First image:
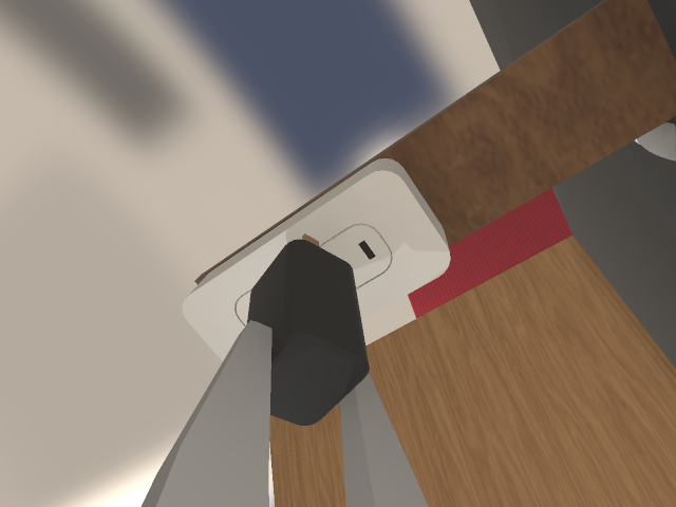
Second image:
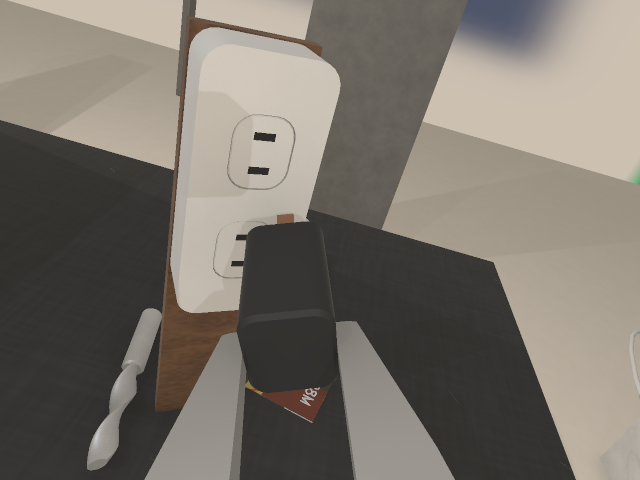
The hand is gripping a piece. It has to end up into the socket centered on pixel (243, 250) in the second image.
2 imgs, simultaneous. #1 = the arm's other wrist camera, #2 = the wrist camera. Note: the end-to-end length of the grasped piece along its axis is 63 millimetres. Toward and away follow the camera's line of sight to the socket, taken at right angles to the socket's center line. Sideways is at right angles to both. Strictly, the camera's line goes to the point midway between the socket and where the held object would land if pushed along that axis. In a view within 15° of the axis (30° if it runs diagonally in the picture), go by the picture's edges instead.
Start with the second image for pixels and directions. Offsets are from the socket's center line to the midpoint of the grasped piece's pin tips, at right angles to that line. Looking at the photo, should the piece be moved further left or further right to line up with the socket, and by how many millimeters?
Further left, 19.0 mm
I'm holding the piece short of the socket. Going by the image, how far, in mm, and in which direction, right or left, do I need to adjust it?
19.0 mm, left
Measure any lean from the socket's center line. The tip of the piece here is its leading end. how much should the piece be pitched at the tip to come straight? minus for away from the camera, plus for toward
+8°
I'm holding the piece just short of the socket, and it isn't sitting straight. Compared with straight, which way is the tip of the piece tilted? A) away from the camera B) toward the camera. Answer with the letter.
A
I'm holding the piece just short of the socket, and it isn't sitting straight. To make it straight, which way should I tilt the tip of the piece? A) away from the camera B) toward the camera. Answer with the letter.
B
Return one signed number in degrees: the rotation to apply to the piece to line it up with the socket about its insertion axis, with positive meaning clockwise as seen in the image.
18
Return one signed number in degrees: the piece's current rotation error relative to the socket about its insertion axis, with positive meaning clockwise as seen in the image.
-18
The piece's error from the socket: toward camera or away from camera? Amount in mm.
Toward camera, 3.9 mm.
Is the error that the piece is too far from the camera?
No
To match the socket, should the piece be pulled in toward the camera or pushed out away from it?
Pushed out
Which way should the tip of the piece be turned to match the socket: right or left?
Left
